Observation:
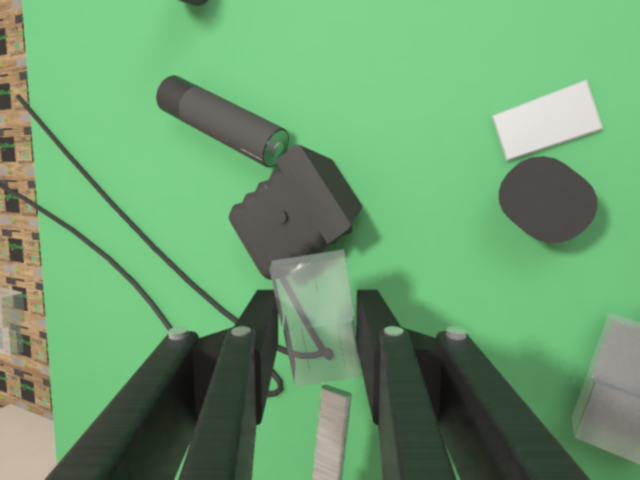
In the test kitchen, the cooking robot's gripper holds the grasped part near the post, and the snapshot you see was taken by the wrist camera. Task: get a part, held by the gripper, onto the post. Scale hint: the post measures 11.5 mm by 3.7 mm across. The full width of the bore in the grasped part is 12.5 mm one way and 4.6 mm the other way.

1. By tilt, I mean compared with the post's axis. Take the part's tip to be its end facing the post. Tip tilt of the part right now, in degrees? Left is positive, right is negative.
-14.1°
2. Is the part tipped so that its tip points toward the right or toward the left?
Its tip points toward the right.
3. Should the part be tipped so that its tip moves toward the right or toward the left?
Its tip should move toward the left.
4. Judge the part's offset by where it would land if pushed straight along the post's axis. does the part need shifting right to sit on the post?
yes
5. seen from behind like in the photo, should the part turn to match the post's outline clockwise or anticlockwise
clockwise
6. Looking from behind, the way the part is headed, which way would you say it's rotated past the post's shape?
Counterclockwise.
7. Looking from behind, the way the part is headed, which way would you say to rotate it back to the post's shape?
Clockwise.
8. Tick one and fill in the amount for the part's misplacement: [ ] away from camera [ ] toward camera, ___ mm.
Toward camera, 2.1 mm
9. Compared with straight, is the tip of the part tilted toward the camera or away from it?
The tip is tilted 6.6° away from the camera.
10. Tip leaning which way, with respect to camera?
Away from the camera.
